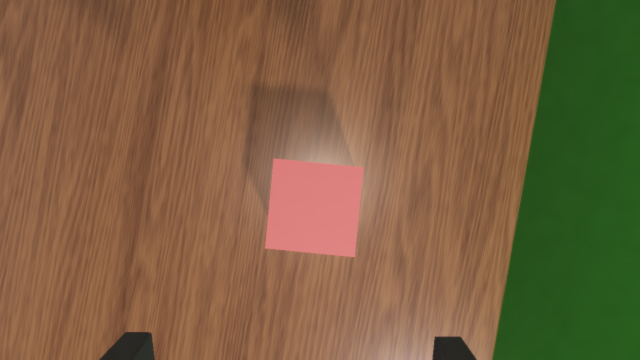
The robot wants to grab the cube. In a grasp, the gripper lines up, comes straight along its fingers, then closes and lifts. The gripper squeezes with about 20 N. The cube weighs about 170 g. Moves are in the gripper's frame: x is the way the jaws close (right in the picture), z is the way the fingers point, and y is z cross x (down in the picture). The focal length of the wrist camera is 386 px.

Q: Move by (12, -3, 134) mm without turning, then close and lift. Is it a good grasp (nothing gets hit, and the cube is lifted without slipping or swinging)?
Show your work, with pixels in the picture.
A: Open fingertips: (251, 215) and (397, 217)
Their height above the table: 35 mm
Way in: clear.
The fingers overlap it by 26 mm from their tips.
Width at the pads: 57 mm
Once gripped, the pads press on it head-on.
Weight: about 170 g
Center of mass: (315, 204)
The pads can hold that.
Answer: Yes
